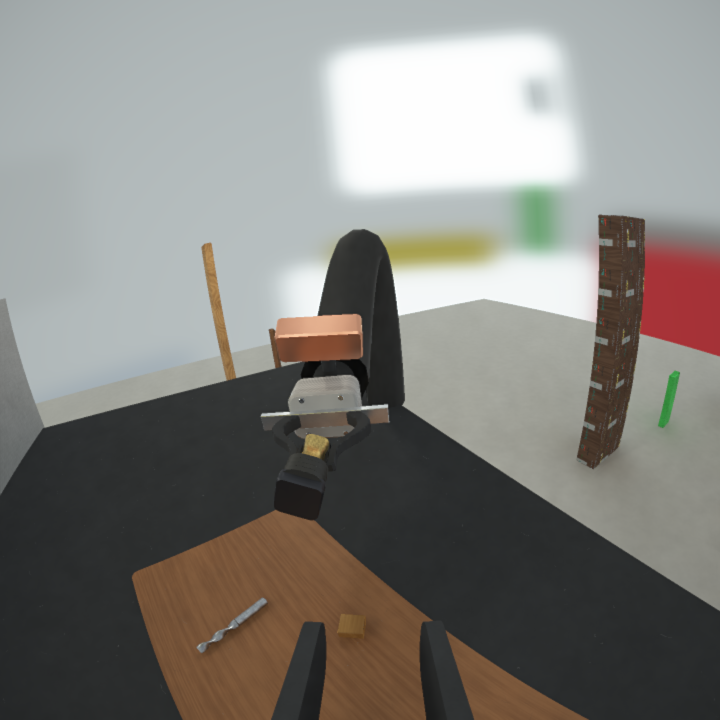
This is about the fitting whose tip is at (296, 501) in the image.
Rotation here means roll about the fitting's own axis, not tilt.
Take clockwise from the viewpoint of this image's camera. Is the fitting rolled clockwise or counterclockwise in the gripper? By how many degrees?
19.2 degrees clockwise
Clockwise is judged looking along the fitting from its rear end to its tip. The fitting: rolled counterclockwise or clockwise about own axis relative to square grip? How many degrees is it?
19.2 degrees counterclockwise
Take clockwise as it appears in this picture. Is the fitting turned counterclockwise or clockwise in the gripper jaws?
clockwise
